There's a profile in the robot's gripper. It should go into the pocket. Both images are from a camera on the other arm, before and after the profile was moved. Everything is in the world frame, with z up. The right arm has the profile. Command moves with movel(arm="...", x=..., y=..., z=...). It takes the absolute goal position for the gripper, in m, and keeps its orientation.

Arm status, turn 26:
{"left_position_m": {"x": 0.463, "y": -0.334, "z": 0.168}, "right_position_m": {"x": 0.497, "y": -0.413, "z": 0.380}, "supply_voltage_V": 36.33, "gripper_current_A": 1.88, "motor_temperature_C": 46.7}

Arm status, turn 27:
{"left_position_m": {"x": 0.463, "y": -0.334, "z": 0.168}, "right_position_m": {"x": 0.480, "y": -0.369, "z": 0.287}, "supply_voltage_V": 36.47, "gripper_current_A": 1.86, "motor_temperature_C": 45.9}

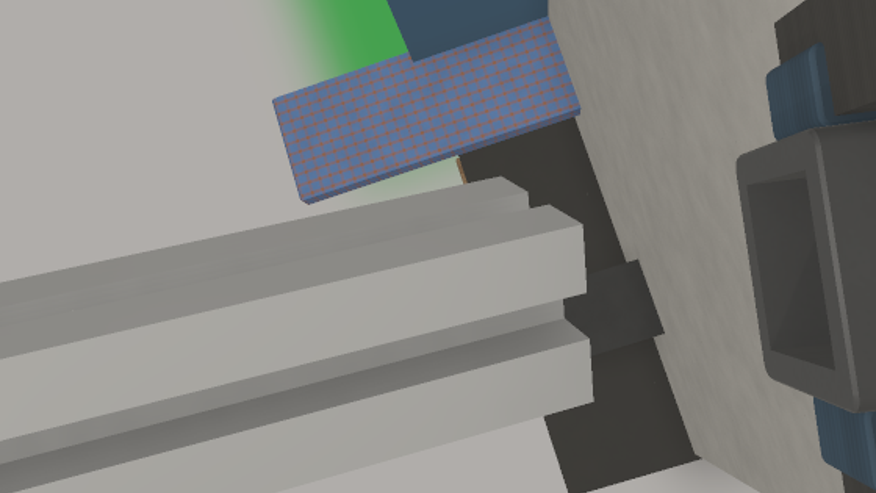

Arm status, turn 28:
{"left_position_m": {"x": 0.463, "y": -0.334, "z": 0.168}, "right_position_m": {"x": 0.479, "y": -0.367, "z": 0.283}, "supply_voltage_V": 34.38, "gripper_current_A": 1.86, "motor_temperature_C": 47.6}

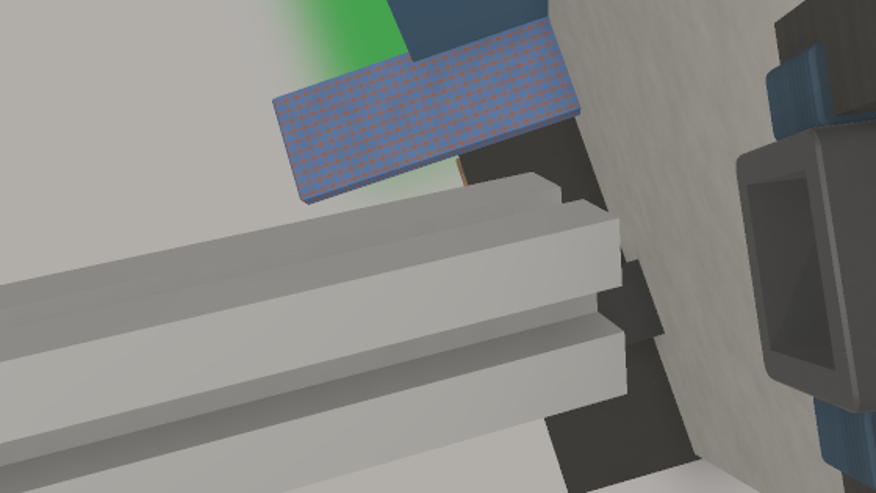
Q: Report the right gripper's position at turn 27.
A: {"x": 0.480, "y": -0.369, "z": 0.287}
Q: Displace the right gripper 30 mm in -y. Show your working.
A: Now at {"x": 0.479, "y": -0.367, "z": 0.283}
Move by {"x": 0.000, "y": -0.030, "z": 0.000}
x: 0.479 + 0.000 = 0.479
y: -0.367 - 0.030 = -0.397
z: 0.283 + 0.000 = 0.283
So: movel(arm="right", x=0.479, y=-0.397, z=0.283)
